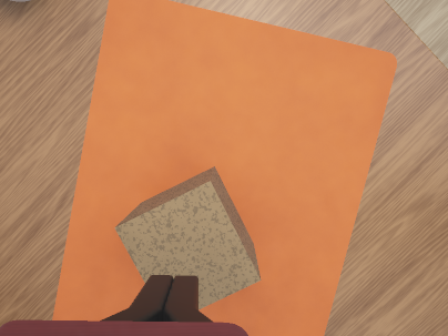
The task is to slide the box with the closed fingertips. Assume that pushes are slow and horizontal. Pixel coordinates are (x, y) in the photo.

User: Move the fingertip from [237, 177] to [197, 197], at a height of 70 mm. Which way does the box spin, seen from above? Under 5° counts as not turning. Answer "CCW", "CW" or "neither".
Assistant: CCW
